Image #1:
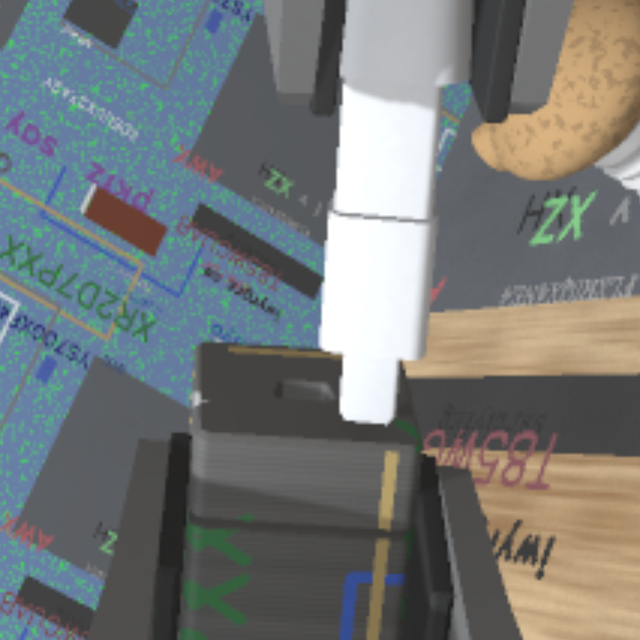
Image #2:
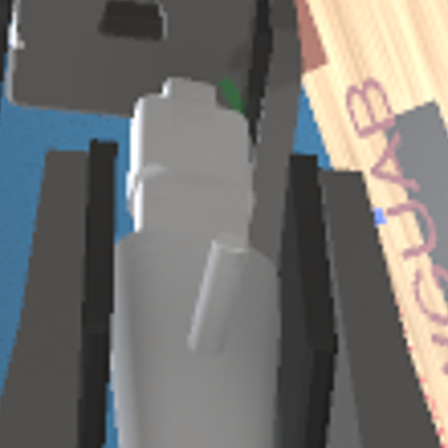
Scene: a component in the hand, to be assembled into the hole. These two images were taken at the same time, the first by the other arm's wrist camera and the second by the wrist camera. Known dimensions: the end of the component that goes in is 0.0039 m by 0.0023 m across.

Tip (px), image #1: (366, 416)
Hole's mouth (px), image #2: (133, 20)
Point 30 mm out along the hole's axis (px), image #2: (133, 244)
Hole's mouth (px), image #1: (303, 390)
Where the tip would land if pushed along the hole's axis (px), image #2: (188, 88)
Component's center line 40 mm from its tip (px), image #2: (194, 433)
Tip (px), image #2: (188, 93)
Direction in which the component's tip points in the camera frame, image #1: [-0.03, 0.95, 0.30]
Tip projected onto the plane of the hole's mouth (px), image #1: (365, 424)
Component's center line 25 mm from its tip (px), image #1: (394, 76)
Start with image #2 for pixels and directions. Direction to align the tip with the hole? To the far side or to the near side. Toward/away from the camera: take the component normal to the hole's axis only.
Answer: Near side
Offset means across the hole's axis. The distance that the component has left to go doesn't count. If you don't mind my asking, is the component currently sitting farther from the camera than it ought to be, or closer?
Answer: farther
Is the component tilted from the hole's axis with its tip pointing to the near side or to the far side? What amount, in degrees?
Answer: Far side, 1°
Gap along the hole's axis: 0.7 mm
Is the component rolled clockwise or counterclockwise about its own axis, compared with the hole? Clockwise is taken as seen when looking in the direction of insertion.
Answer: Clockwise
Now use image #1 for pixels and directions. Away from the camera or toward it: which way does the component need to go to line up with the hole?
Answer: away
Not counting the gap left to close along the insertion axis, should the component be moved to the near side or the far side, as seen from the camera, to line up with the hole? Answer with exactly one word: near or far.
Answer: far
